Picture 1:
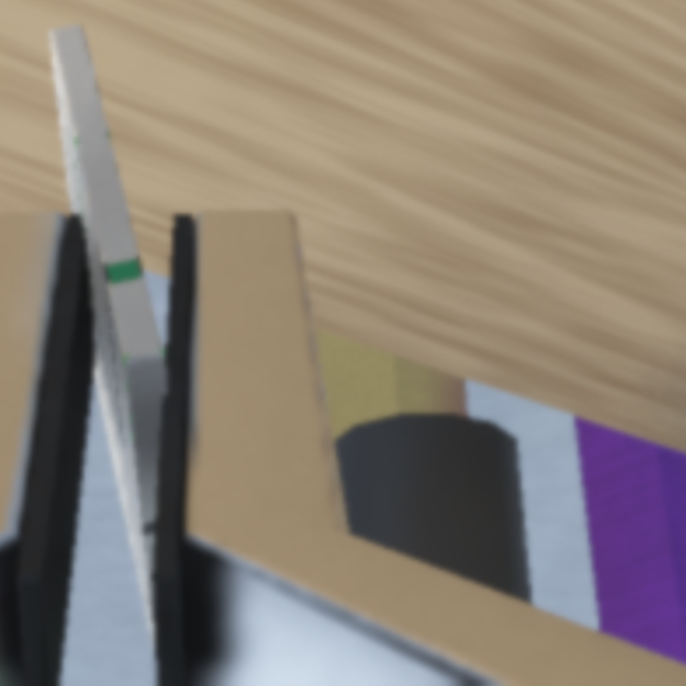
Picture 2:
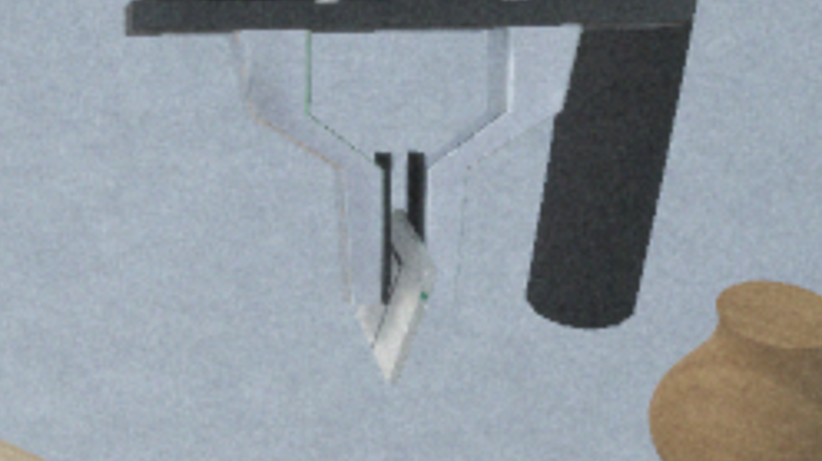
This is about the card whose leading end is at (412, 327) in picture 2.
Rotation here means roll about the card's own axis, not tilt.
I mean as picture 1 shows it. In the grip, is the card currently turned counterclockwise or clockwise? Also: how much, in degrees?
counterclockwise, 14.0°
